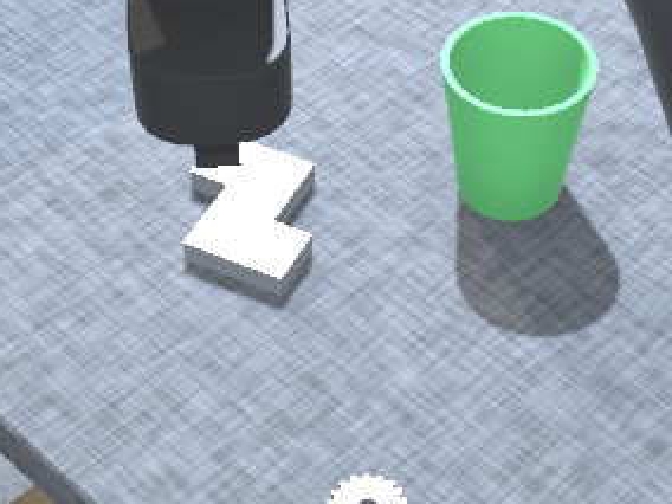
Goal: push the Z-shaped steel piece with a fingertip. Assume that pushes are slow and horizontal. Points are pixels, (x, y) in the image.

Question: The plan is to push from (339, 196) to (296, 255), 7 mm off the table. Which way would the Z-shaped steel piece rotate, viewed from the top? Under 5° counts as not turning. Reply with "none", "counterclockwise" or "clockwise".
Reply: clockwise
